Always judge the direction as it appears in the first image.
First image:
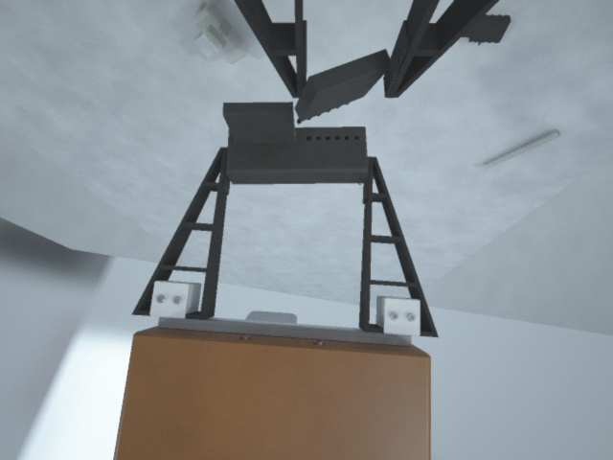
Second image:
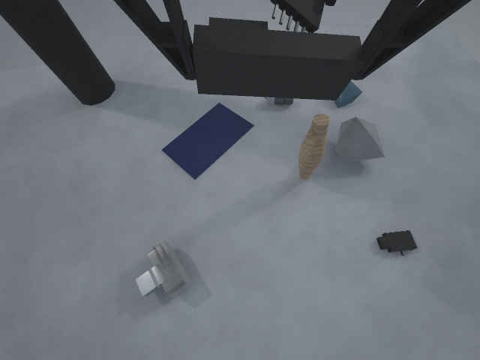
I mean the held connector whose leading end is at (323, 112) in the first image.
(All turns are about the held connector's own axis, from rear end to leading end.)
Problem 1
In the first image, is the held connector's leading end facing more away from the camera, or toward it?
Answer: away
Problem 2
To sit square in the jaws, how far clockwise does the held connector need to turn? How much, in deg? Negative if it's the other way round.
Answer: 26
